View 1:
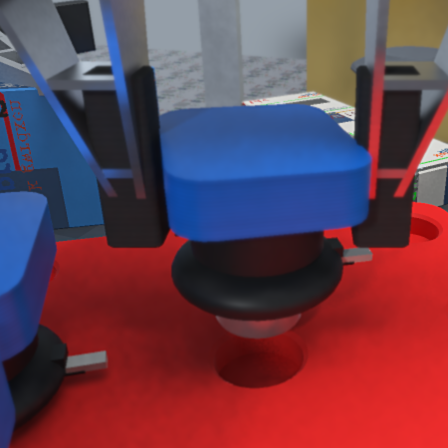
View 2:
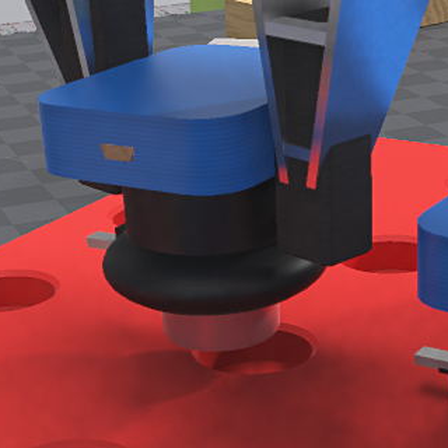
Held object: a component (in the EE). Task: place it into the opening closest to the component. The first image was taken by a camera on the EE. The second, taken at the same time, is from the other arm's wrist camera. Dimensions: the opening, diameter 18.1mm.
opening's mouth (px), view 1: [258, 353]
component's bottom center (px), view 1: [258, 313]
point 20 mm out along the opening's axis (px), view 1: [254, 267]
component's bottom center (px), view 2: [222, 329]
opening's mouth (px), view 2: [254, 346]
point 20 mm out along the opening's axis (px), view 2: [248, 225]
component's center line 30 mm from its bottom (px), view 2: [207, 134]
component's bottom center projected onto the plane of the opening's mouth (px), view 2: [224, 360]
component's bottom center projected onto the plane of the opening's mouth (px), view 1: [259, 334]
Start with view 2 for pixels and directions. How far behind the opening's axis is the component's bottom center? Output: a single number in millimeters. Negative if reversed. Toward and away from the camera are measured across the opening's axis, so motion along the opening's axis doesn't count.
-4.4
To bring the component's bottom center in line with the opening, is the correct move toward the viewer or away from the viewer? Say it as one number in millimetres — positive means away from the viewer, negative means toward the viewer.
4.4
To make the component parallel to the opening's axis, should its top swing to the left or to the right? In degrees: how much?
right, 1 deg
